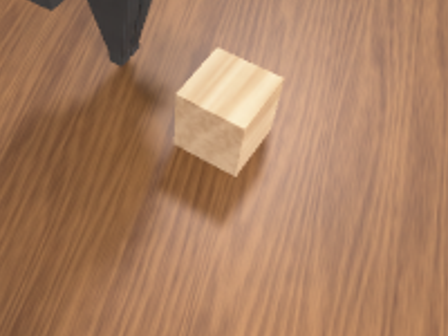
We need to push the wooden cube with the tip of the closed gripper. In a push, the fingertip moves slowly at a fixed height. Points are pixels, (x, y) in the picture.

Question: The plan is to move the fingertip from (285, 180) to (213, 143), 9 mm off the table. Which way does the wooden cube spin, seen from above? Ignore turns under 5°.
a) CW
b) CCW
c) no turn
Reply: a
